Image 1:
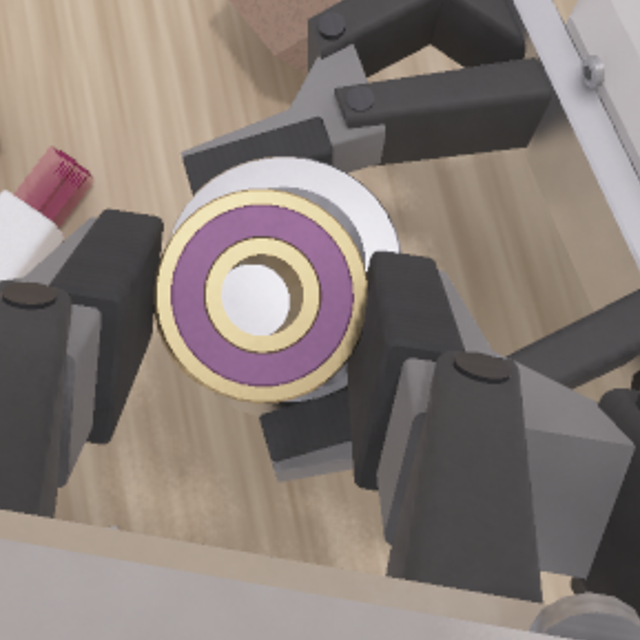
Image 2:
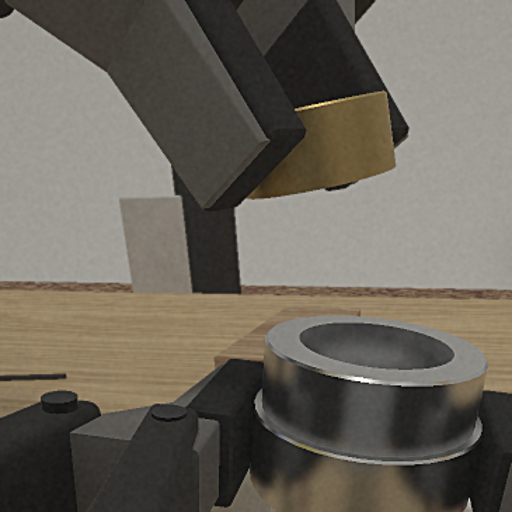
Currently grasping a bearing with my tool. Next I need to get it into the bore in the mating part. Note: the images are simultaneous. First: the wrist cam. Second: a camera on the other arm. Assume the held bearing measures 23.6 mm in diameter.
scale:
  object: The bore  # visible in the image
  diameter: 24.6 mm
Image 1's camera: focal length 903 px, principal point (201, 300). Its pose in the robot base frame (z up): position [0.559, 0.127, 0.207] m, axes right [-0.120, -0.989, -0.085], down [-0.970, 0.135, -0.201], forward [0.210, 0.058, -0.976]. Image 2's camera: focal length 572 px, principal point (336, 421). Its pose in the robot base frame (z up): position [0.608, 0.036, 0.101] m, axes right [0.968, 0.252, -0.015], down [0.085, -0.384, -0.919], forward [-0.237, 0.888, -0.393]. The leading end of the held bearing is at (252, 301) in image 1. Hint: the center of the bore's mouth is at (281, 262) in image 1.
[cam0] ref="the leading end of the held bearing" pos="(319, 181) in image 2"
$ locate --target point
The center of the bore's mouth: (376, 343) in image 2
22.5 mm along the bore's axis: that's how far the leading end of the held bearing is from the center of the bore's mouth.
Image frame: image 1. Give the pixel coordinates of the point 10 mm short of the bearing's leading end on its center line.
(262, 294)

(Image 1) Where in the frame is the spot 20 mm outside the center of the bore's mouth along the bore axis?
(277, 207)

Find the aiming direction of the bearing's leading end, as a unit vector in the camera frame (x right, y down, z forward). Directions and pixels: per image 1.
[-0.06, 0.07, 1.00]

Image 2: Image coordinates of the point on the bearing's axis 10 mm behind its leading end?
(306, 108)

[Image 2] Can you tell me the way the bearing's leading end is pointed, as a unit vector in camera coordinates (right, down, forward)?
[0.19, 0.87, 0.46]

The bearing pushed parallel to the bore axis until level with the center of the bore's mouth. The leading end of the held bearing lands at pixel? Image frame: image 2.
(308, 324)

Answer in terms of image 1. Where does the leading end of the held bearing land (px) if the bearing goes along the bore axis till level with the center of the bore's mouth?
(261, 349)

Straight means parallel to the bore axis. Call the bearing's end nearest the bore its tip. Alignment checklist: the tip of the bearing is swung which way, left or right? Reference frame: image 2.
right

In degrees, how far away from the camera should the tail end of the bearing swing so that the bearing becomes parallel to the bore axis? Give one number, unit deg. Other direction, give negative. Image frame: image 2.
5

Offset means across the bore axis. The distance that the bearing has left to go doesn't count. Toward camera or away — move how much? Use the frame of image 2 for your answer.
7.3 mm toward the camera.

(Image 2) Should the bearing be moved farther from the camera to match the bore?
No
